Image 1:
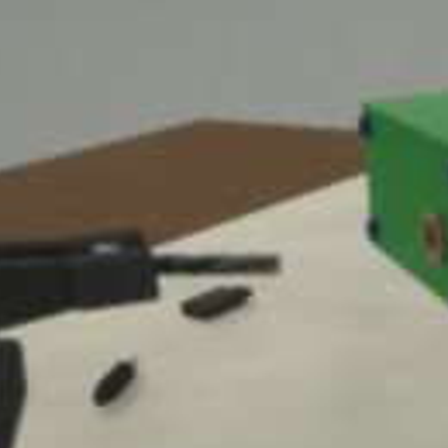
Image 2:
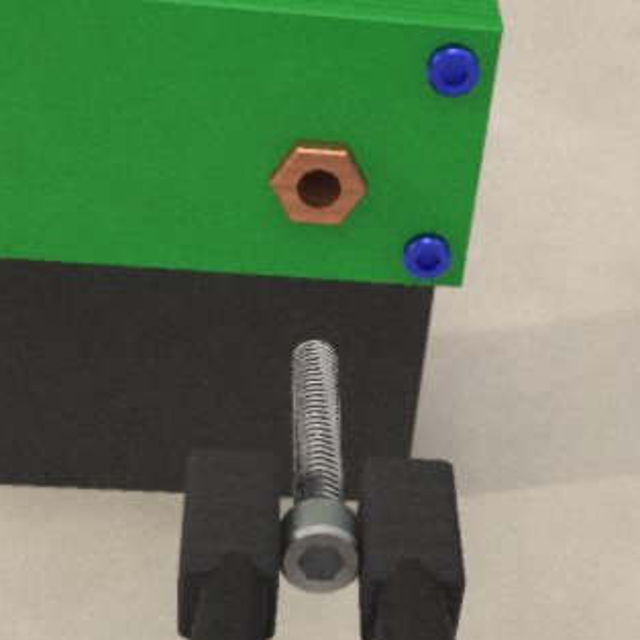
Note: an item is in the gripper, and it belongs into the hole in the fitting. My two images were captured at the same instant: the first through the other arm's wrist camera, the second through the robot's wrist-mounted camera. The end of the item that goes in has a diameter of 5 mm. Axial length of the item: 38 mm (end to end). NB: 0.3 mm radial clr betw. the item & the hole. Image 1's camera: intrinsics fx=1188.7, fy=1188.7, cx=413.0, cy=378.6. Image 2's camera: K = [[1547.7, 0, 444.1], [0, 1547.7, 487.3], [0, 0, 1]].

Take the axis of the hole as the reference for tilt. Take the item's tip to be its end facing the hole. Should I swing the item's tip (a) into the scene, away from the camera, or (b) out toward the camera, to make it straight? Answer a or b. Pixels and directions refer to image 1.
b
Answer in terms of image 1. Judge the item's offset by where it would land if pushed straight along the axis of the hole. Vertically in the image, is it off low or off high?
Low
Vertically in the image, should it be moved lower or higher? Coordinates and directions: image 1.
Higher
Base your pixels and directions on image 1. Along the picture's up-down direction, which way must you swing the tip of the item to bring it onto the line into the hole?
Upward
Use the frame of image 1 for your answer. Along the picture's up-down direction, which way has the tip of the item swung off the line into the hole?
Downward
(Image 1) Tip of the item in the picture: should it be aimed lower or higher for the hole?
higher
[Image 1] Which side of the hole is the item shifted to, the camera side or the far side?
The far side, 1 mm.
